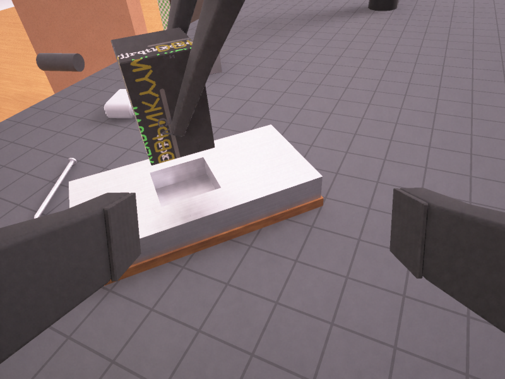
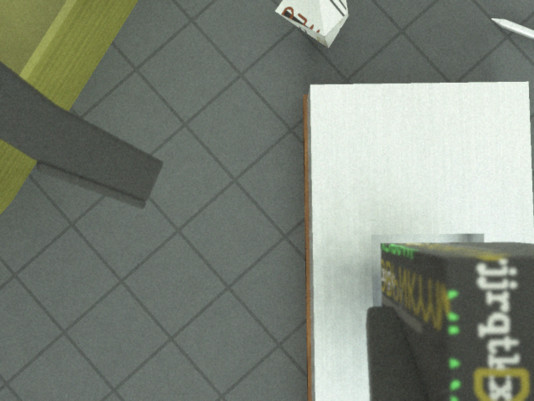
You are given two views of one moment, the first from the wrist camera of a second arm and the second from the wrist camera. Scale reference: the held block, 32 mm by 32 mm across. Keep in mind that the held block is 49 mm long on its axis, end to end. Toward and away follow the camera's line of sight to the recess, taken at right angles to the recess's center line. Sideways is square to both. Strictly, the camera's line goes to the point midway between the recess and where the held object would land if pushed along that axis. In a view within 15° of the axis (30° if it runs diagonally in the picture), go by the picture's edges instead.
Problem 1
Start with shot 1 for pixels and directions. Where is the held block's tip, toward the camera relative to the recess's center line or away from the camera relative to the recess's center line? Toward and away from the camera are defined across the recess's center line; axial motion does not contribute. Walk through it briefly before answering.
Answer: Shot 1: tip at [176, 141], recess at [184, 179]
Shot 2: tip at [447, 308], recess at [429, 290]
Let g be the gap along the axis, d the offset away from shot 1's camera, and s the offset to the right in shot 1
s ≈ 0.9 mm
In shot 1 it looks 20.6 mm out along the axis: 0.8 g + 0.6 d = 20.6
In shot 2 it looks 5.5 mm out along the axis: 0.31 g + 0.9 d + 0.29 s = 5.5
Solving: g = 28.8 mm, d = -4.1 mm
=> toward
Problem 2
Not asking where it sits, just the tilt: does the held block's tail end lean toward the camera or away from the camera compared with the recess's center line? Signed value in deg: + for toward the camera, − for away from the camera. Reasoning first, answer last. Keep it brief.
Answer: If it were straight, the held block would be seen about 60° from end-on
It's seen about 59° from end-on
Its tail end leans 60 - 59 = 1° toward the camera, so its tip points away from the camera
=> 1
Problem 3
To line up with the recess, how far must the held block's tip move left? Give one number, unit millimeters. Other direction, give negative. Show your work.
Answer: Tip at [176, 141], recess at [184, 179]
Gap along the axis ≈ 28.8 mm
Pushed straight in, it lands at [186, 183]
Its miss has a component of 1.6 px right
Scale that way ≈ 1.76 px/mm
Offset = 1.6 / 1.76 = 0.9 mm
=> 0.9
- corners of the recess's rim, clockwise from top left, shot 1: [149, 172], [203, 157], [221, 187], [161, 207]
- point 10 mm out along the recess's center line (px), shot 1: [180, 166]
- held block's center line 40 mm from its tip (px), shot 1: [157, 64]
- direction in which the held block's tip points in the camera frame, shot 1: [0.06, 0.75, 0.65]
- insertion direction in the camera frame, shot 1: [0.07, 0.76, 0.64]
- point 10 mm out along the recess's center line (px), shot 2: [440, 295]
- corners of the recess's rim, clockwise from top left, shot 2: [371, 234], [484, 233], [487, 347], [373, 348]
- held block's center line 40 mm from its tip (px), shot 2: [528, 351]
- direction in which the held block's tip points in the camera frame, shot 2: [0.03, 0.04, 1.00]
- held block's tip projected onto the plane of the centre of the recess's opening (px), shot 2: [415, 292]
